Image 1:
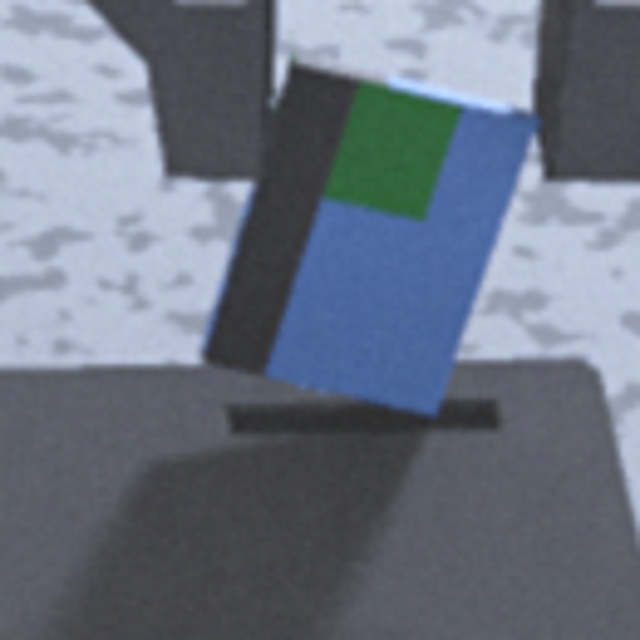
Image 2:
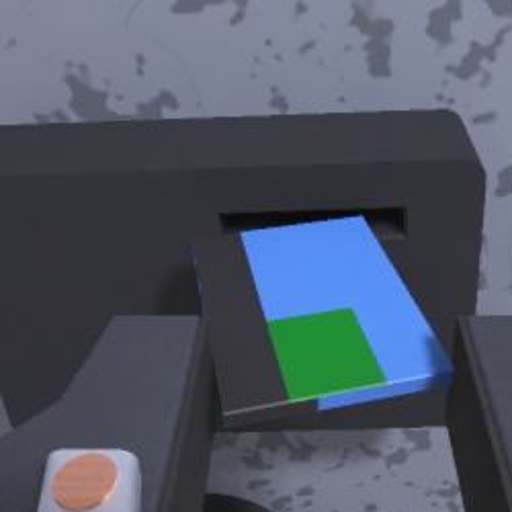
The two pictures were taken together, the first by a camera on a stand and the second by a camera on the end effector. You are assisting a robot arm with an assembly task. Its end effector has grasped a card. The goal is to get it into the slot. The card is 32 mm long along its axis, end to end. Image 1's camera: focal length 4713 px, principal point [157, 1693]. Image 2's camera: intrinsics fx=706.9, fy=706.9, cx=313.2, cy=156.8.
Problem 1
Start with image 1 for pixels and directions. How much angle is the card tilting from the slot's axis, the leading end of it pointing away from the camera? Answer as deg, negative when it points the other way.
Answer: -3

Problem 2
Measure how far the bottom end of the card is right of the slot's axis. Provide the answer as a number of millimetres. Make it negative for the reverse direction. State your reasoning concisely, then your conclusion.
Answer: Leading end at [317, 384], slot at [362, 417]
Gap along the axis ≈ 3.0 mm
Pushed straight in, it lands at [315, 411]
Its miss has a component of 46.9 px left
Scale that way ≈ 10.21 px/mm
Offset = 46.9 / 10.21 = 4.6 mm
Answer: -4.6

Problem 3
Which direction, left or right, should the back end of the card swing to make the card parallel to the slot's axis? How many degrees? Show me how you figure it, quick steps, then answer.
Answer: Leading end at [317, 384]
30 mm back along its center line: [409, 106]
If it were straight, that would be at [332, 100]
The difference has a component of 77.6 px right
At about 10.76 px/mm, that's 77.6 / 10.76 = 7.2 mm
Its back end leans asin(7.2 / 30) = 14° that way, so its leading end points left
Answer: Left, 14 degrees

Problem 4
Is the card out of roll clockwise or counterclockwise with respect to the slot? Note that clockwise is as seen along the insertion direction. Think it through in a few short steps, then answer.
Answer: Across its leading end, its midline runs from [198, 357] to [434, 411]
Matched to the slot, that would run from [198, 360] to [433, 408]
So it's rolled about 2° clockwise
Answer: Clockwise
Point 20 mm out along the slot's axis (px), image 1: [373, 232]
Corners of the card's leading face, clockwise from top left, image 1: [198, 351], [433, 405], [434, 417], [199, 363]
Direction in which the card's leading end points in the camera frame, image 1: [-0.26, 0.67, 0.69]
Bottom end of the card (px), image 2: [278, 232]
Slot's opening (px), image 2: [311, 226]
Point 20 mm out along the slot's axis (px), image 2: [311, 318]
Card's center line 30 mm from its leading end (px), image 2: [337, 385]
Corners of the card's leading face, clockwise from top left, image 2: [191, 237], [361, 215], [361, 227], [192, 251]
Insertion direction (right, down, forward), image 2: [0.00, -0.46, 0.89]
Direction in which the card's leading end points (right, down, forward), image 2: [-0.24, -0.42, 0.87]
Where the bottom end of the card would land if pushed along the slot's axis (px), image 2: [279, 221]
